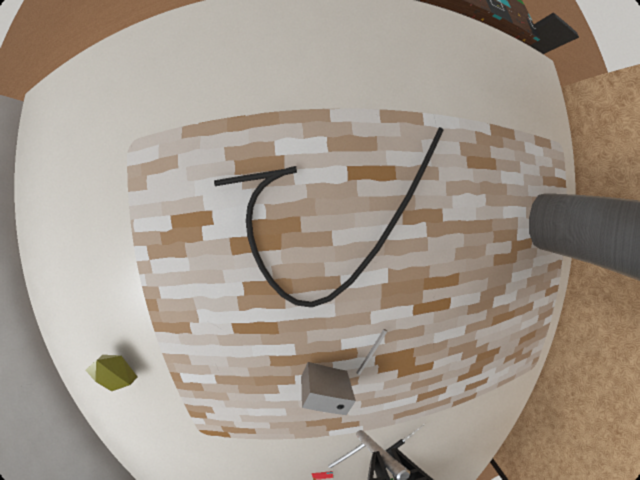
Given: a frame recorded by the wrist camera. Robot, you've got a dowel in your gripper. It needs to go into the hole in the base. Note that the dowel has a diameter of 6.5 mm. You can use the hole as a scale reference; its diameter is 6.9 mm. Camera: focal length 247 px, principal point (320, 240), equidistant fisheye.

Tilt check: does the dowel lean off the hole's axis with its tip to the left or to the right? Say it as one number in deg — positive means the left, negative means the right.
10
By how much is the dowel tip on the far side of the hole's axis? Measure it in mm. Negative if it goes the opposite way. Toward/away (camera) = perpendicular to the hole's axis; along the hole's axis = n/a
-9.0
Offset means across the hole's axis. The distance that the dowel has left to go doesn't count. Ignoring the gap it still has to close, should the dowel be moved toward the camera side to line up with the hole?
No
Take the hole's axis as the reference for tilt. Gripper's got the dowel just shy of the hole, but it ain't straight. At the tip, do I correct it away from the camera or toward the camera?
Toward
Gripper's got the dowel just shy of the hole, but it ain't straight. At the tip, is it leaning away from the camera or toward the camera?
Away
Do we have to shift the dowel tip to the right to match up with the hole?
No
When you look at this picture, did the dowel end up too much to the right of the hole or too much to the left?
right
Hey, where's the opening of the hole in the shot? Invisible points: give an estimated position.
(340, 406)
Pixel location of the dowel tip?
(360, 433)
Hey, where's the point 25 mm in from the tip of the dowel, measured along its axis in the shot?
(370, 444)
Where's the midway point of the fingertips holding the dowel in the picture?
(383, 455)
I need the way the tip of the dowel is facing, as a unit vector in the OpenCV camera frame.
[-0.12, 0.44, 0.89]
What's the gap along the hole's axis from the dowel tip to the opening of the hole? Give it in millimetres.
40.2 mm
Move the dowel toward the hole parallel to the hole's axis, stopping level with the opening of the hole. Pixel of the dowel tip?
(350, 397)
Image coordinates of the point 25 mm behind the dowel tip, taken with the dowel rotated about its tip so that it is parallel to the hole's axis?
(367, 460)
